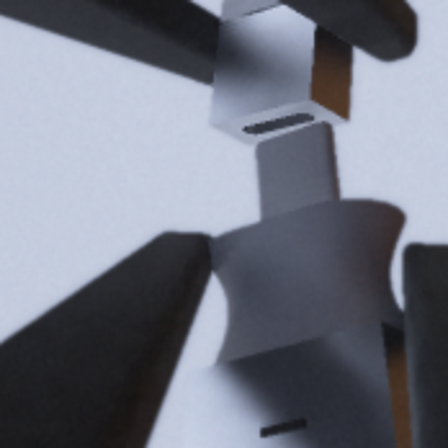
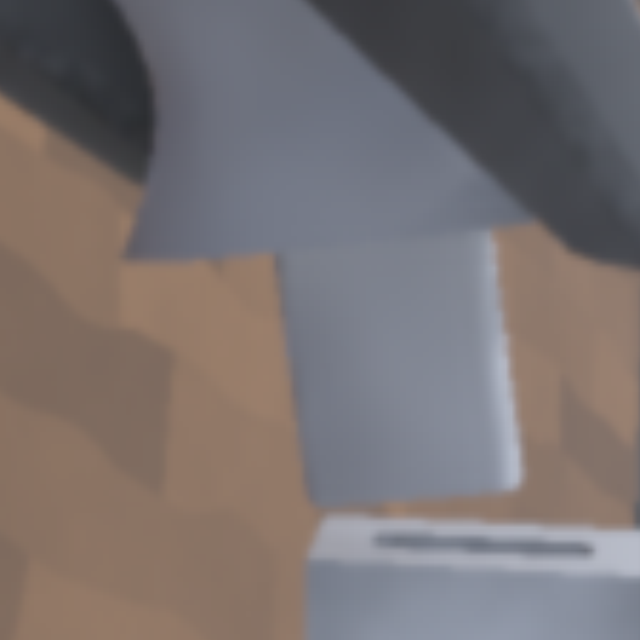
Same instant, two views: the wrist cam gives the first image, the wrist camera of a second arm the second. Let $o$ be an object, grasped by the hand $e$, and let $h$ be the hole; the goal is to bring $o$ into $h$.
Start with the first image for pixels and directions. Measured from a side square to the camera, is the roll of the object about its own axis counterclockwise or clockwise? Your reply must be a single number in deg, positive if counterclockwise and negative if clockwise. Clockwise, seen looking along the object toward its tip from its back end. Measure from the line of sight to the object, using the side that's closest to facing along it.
28
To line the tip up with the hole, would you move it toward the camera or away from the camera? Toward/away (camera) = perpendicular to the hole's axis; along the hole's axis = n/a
Away
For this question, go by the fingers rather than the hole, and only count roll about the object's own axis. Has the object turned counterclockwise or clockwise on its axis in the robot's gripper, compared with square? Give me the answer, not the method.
Counterclockwise
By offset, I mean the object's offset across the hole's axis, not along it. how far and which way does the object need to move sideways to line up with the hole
1.7 mm left
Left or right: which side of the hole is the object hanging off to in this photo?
right
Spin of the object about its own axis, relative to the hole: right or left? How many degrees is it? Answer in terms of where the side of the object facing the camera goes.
8° right
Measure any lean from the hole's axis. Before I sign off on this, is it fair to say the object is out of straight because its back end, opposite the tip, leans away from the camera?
No
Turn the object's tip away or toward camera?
toward
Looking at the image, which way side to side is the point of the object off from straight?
Left
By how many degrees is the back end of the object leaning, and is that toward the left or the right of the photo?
9°, toward the right.
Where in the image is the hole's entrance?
(278, 124)
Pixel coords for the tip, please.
(293, 135)
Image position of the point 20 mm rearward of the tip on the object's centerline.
(310, 316)
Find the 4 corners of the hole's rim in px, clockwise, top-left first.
(238, 128), (305, 111), (319, 119), (252, 136)
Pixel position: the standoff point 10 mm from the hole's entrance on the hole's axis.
(270, 210)
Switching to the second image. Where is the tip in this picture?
(414, 495)
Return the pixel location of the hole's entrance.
(482, 545)
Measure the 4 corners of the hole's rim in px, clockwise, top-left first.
(374, 531), (594, 542), (593, 558), (368, 547)
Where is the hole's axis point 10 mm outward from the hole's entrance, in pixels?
(491, 314)
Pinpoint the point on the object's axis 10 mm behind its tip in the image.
(383, 261)
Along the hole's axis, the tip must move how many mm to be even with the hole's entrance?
2.2 mm
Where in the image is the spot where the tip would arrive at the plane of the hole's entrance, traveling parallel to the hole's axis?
(413, 546)
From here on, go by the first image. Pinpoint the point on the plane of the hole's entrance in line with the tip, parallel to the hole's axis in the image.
(295, 116)
